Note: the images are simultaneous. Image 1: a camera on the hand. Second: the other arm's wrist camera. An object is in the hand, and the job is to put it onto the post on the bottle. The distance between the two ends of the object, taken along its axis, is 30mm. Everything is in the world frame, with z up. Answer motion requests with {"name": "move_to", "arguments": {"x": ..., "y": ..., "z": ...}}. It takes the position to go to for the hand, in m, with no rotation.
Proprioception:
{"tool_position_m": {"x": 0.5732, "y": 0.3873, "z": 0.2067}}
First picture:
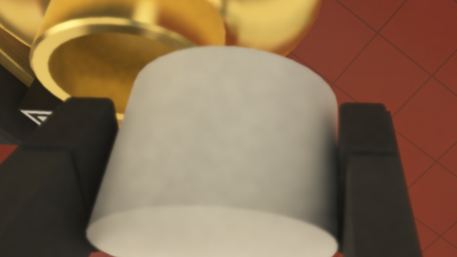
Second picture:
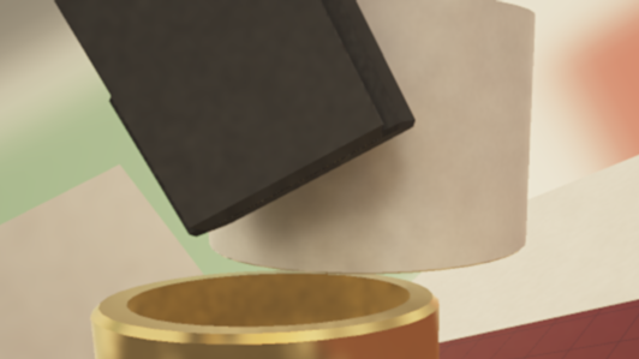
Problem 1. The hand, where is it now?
{"x": 0.5732, "y": 0.3873, "z": 0.2067}

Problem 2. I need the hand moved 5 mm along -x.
{"name": "move_to", "arguments": {"x": 0.5682, "y": 0.3873, "z": 0.2067}}
